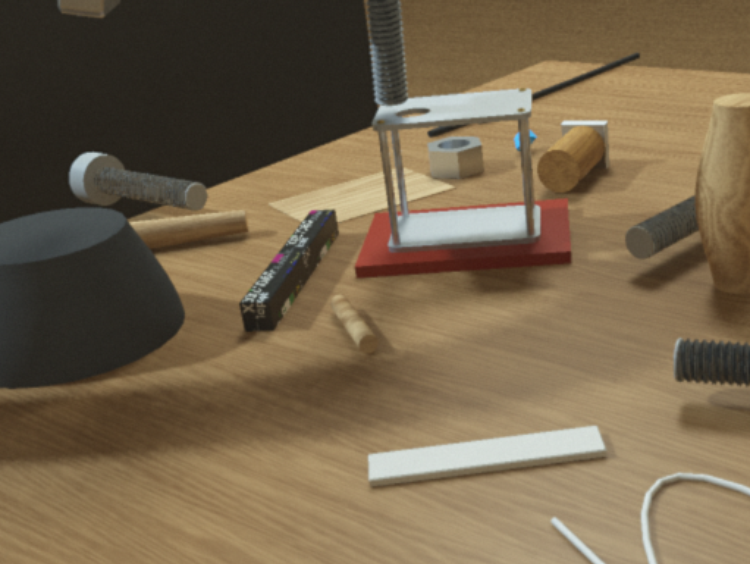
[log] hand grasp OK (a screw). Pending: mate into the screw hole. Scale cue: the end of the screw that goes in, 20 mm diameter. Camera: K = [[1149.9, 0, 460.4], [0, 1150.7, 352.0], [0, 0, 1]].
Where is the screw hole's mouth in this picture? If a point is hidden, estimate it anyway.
(413, 112)
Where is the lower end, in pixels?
(391, 100)
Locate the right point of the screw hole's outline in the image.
(430, 110)
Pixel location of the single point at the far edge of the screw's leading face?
(391, 95)
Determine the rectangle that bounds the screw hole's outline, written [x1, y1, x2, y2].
[395, 107, 430, 117]
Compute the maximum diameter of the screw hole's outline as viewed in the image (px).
35 px
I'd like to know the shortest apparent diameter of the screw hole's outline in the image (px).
8 px
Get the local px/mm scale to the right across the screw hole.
1.7
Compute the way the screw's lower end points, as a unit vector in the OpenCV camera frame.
[0.05, 0.84, 0.54]
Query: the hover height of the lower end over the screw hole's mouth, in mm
7.2 mm
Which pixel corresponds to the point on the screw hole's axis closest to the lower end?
(411, 100)
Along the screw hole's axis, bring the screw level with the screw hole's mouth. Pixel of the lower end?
(393, 112)
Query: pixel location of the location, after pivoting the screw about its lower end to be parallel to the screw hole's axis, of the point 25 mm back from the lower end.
(386, 58)
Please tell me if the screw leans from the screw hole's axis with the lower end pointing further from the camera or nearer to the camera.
further
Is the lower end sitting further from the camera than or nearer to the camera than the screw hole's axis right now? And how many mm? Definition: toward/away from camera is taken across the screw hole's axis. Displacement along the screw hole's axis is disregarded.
Can't tell exactly from this view: probably between 3.0 mm nearer and 13.0 mm further. I'd look again from closer, or from another side.
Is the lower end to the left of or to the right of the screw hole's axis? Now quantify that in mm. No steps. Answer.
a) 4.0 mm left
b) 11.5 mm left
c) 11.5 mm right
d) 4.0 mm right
b
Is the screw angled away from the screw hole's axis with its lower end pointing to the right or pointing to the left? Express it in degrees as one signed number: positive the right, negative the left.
-2
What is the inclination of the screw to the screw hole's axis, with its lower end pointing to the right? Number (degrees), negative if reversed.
-2
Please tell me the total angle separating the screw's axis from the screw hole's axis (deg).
7°
